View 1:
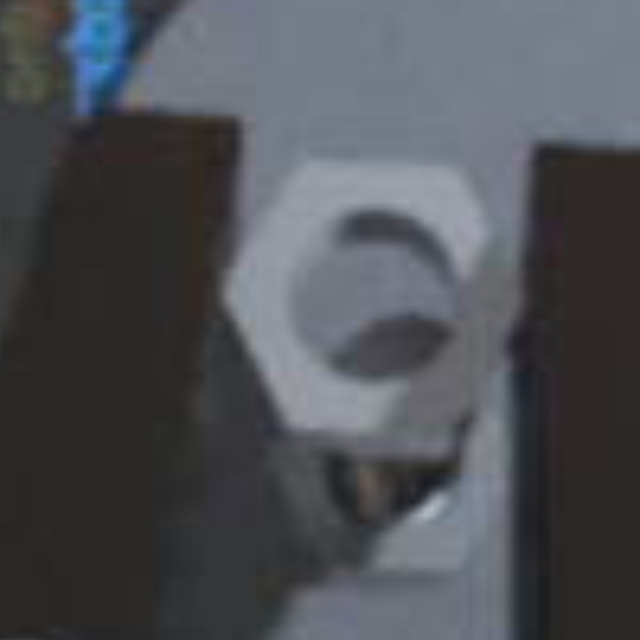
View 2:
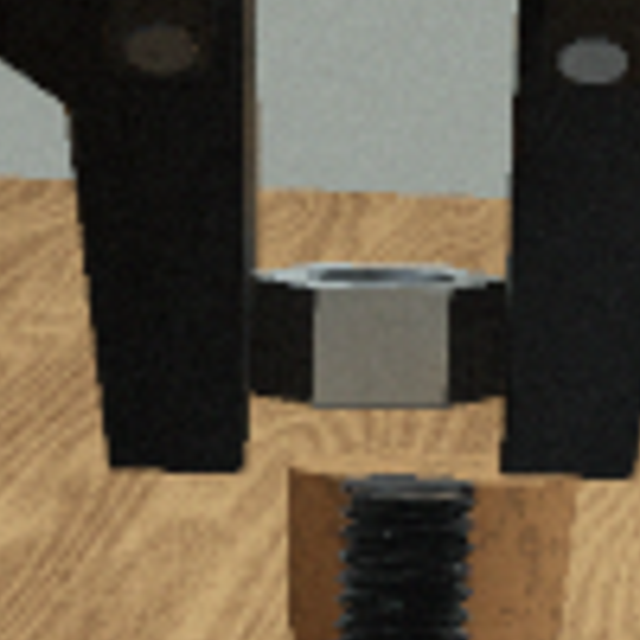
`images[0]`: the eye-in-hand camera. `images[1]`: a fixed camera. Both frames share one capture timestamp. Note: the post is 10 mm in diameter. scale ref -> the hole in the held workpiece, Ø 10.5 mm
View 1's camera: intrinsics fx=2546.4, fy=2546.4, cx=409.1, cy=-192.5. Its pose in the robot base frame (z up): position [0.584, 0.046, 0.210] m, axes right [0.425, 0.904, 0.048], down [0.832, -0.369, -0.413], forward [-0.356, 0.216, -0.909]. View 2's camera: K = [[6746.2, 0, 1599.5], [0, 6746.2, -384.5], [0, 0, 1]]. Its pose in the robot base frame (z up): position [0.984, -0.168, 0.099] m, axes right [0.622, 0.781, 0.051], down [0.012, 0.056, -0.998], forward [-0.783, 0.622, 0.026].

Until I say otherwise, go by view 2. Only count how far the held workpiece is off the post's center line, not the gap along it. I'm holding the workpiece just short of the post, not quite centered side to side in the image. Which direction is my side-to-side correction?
Rightward.

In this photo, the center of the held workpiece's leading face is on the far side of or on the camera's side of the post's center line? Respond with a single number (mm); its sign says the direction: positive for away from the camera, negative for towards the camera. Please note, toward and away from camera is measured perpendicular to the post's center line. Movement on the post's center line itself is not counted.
2.5

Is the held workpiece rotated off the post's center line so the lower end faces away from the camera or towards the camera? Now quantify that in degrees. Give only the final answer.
Away, 2 deg

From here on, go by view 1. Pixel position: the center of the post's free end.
[408, 385]

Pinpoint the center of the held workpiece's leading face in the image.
[372, 323]

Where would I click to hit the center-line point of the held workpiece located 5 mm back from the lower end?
[373, 307]

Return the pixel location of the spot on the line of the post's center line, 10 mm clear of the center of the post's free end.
[416, 351]

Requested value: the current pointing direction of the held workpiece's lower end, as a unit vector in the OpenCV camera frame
[-0.03, 0.39, 0.92]

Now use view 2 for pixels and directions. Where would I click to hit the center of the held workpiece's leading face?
[376, 395]

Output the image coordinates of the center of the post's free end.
[410, 481]

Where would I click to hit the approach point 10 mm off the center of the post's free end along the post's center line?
[417, 340]

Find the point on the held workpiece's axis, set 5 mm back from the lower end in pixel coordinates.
[378, 325]

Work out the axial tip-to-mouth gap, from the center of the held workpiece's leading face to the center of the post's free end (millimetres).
5.8 mm

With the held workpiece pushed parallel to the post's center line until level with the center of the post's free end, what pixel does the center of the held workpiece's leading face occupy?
[371, 476]

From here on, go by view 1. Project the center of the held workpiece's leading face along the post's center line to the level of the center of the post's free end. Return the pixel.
[369, 344]

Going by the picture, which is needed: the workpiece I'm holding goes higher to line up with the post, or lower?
lower

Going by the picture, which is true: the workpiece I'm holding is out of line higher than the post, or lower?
higher
